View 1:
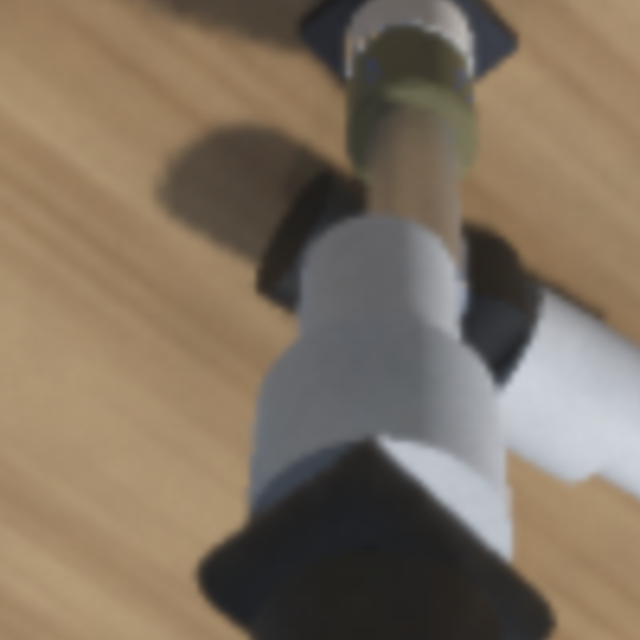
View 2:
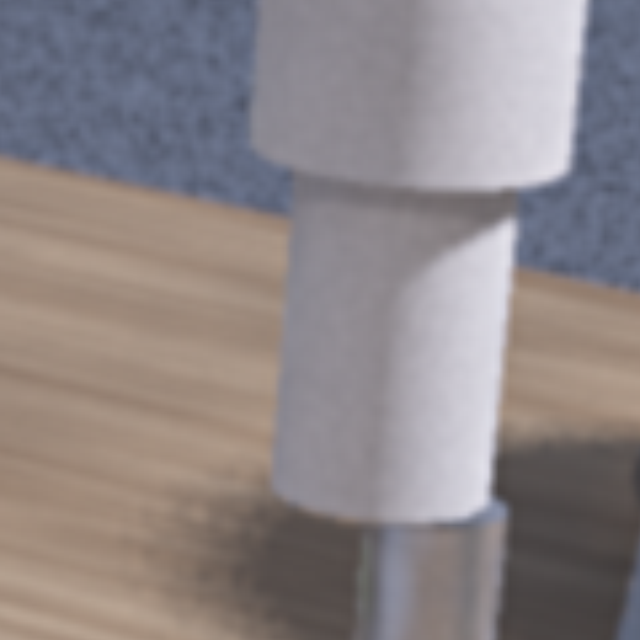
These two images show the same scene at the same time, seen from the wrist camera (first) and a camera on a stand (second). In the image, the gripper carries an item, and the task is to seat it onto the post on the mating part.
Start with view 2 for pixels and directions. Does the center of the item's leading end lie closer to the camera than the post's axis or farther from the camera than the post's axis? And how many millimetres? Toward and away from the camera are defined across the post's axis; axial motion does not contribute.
Farther, 1 mm
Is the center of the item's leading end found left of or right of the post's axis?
Left
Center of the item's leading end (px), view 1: (378, 281)
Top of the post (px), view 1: (416, 296)
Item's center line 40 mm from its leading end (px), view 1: (377, 574)
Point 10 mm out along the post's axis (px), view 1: (418, 359)
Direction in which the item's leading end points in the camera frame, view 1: [0.04, -0.53, 0.85]
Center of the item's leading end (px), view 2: (378, 494)
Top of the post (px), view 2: (437, 506)
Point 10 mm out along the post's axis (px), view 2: (452, 345)
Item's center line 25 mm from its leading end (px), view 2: (414, 84)
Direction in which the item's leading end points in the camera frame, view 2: [-0.06, 0.89, 0.45]
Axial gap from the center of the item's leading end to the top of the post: 0 mm
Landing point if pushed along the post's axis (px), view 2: (378, 497)
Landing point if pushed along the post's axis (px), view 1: (378, 280)
